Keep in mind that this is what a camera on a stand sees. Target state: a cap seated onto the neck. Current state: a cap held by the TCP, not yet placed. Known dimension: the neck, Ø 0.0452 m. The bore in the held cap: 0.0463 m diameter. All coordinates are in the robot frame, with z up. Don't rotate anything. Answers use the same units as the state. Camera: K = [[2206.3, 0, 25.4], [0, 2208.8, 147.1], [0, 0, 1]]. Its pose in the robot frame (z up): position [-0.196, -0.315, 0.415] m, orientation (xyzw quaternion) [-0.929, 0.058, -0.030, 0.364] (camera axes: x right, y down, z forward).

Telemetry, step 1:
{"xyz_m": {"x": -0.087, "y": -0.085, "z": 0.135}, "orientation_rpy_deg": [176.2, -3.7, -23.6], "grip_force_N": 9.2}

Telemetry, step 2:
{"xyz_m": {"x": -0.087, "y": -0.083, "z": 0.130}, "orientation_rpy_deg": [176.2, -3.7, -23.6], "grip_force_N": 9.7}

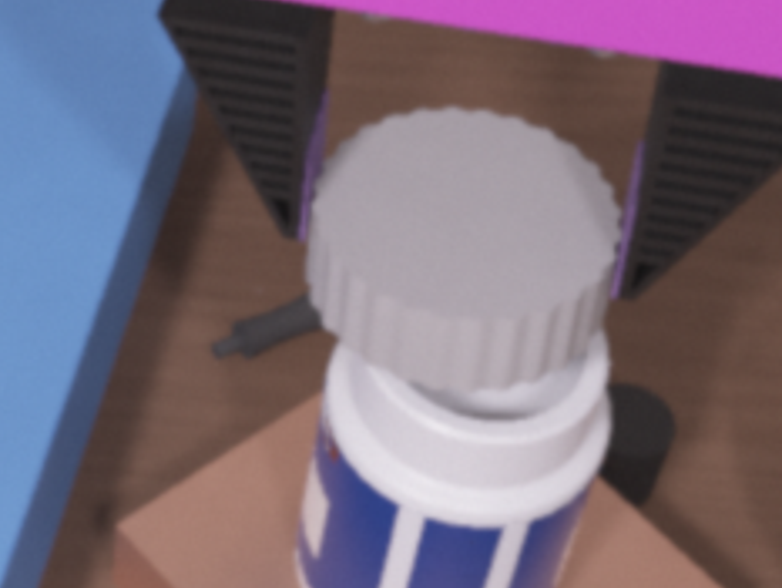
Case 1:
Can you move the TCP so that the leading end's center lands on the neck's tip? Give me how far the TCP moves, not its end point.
{"x": 0.010, "y": 0.003, "z": -0.022}

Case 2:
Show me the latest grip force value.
9.7 N
